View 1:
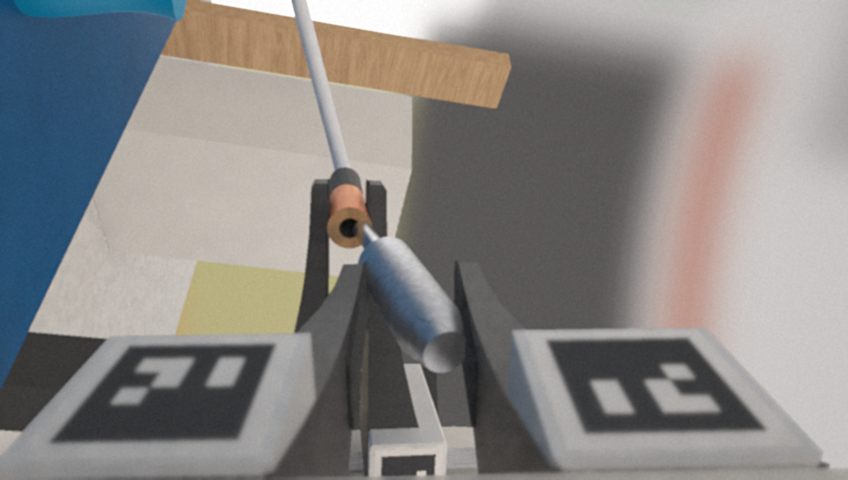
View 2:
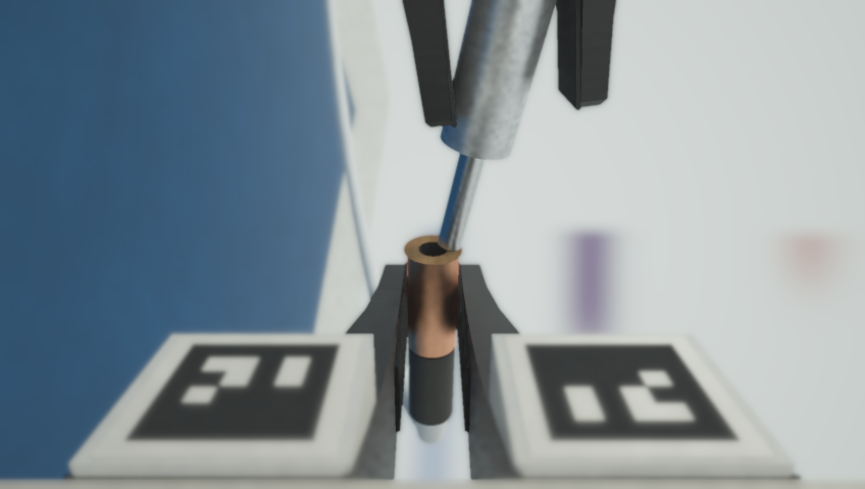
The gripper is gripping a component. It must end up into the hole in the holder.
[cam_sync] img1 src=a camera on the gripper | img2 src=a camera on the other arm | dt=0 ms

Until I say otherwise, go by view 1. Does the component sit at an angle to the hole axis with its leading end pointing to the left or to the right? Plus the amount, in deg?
left, 11.0°
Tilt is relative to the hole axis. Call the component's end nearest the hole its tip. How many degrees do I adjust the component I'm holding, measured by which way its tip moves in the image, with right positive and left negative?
11.0°
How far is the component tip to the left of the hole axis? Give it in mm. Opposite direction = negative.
-2
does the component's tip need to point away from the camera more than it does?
yes
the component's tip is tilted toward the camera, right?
yes
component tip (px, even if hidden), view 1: [361, 228]
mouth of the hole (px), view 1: [349, 228]
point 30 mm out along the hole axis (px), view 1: [356, 289]
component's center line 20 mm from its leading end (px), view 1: [388, 267]
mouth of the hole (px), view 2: [433, 249]
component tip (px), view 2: [448, 246]
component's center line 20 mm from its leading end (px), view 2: [479, 131]
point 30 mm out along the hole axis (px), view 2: [435, 60]
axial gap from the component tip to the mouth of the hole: 0 mm
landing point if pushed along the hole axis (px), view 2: [448, 249]
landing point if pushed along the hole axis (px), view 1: [361, 227]
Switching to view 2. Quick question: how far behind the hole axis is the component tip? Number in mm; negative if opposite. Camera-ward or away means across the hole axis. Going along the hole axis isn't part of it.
0
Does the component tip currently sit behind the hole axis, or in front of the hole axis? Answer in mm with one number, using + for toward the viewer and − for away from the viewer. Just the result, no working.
0
